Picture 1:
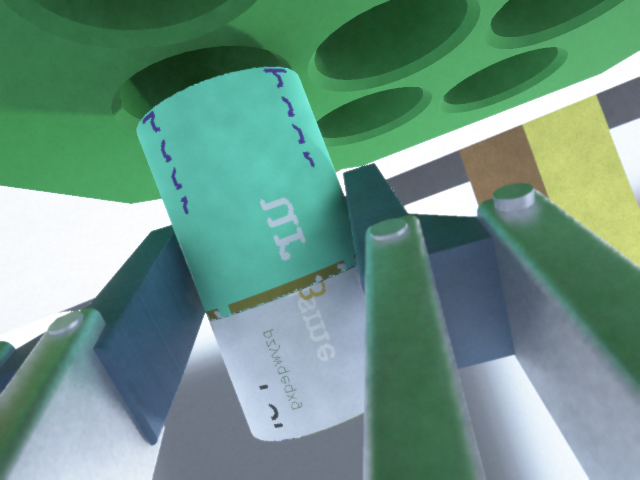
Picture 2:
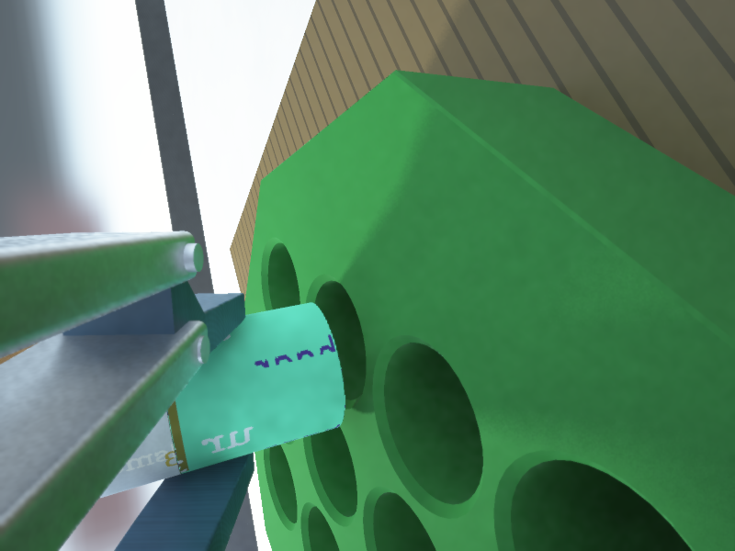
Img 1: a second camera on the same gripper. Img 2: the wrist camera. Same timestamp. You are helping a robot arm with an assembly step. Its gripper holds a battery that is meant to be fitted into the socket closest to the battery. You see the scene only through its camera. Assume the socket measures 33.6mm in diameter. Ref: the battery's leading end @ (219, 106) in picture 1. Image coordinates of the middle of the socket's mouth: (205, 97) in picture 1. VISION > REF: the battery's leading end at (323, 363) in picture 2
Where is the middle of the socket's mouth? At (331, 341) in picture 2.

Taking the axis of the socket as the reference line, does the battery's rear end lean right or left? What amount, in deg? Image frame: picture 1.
right, 5.3°
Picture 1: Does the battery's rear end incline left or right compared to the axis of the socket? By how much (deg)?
right, 5.3°
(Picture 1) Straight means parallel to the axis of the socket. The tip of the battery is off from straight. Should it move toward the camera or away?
away
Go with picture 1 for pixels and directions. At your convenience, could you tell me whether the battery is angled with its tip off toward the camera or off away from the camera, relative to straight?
Toward
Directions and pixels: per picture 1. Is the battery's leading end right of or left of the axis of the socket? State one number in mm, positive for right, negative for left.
2
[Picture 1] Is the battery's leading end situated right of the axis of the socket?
yes
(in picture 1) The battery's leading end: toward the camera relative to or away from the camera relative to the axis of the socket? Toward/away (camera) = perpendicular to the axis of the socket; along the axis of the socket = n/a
toward
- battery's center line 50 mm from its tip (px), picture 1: (311, 345)
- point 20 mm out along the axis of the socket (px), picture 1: (231, 187)
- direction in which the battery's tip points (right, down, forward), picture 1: [-0.36, -0.93, 0.00]
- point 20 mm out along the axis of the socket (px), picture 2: (262, 355)
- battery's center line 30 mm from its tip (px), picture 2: (204, 392)
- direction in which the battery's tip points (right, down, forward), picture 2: [0.91, -0.16, 0.37]
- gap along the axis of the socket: 6 mm
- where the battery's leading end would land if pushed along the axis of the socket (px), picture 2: (341, 359)
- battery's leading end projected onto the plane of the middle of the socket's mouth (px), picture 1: (212, 81)
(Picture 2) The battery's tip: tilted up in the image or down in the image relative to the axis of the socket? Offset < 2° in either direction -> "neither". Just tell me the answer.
neither
